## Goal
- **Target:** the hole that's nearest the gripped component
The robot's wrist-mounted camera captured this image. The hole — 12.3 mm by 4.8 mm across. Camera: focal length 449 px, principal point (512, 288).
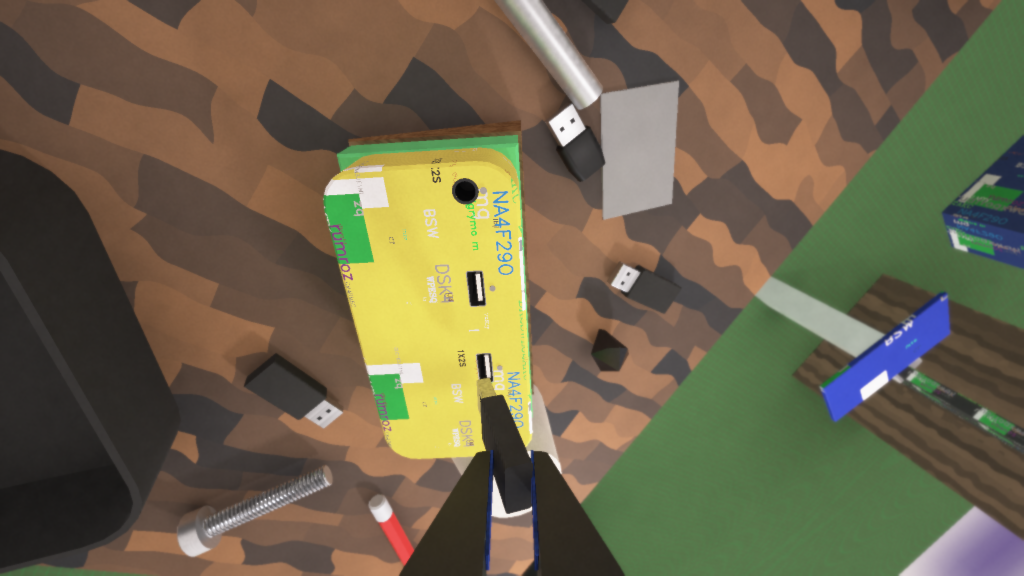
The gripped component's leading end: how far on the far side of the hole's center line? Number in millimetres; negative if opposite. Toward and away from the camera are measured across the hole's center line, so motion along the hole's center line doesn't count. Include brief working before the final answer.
Tip at (483, 392), hole at (485, 368)
Gap along the axis ≈ 9.4 mm
Pushed straight in, it lands at (485, 375)
Its miss has a component of 6.9 px away from the camera
Scale that way ≈ 2.25 px/mm
Offset = 6.9 / 2.25 = 3.1 mm
So: 3.1

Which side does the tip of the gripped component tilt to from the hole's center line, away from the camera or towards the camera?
Away

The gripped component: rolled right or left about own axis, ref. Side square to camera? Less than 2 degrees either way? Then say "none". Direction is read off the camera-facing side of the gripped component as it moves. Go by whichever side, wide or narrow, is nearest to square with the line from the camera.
Right

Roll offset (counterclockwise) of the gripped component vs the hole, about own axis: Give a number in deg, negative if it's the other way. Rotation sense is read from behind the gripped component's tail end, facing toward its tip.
-3

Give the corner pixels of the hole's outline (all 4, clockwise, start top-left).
(476, 354), (490, 353), (493, 381), (479, 382)

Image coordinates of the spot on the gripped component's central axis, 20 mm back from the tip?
(498, 434)

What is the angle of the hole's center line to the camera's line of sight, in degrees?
38

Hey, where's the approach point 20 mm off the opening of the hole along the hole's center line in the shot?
(481, 408)

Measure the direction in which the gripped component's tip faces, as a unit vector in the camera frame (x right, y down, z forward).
[-0.28, -0.41, 0.87]

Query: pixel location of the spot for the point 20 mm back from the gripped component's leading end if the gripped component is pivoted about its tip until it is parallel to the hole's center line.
(479, 438)
